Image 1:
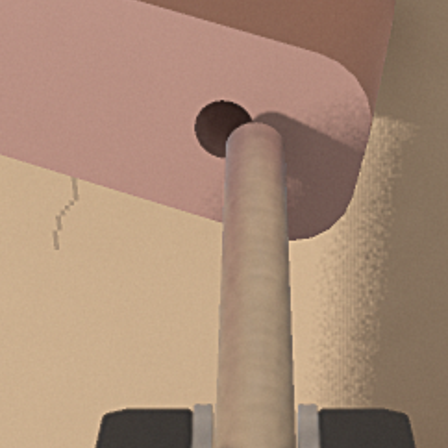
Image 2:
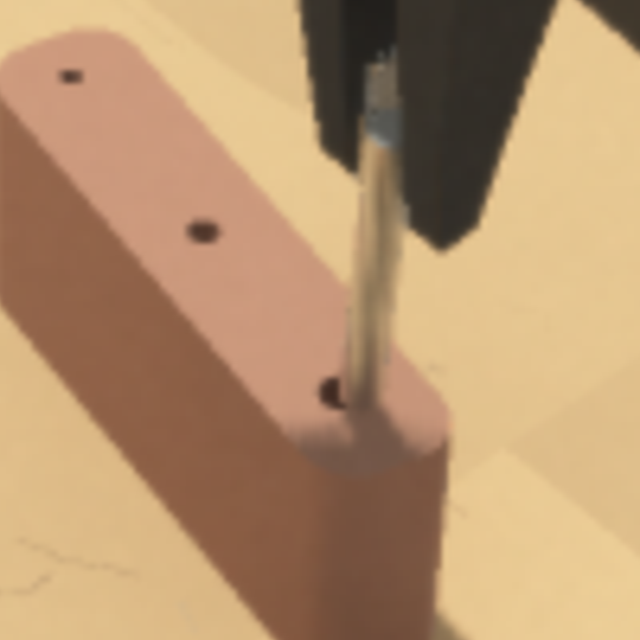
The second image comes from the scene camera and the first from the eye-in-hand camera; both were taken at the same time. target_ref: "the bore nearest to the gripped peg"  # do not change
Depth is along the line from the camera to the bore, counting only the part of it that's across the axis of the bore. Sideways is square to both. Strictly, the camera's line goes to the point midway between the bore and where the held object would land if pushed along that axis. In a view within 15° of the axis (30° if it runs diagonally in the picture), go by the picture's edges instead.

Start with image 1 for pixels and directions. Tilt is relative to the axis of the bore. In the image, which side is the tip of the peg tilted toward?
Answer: Left
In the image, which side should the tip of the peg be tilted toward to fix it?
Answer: Right
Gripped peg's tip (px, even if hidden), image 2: (361, 394)
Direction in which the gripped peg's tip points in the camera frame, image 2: [-0.10, 0.42, 0.90]
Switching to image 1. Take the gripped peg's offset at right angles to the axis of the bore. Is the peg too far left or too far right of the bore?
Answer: right
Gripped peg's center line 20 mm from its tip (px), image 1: (255, 304)
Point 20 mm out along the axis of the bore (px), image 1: (172, 242)
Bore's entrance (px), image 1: (224, 129)
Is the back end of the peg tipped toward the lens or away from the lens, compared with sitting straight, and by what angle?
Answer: Away from the lens, 4°
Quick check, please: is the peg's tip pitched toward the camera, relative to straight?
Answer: Yes
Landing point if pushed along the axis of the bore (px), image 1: (259, 135)
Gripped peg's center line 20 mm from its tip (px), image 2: (374, 285)
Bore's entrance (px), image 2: (341, 393)
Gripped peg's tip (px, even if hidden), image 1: (255, 145)
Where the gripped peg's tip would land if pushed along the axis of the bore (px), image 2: (360, 409)
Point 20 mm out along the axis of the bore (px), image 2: (351, 251)
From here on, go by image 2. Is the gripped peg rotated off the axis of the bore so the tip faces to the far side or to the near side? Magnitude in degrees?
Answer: Far side, 12°
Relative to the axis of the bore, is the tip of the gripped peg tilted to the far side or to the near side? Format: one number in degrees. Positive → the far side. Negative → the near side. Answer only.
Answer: 12
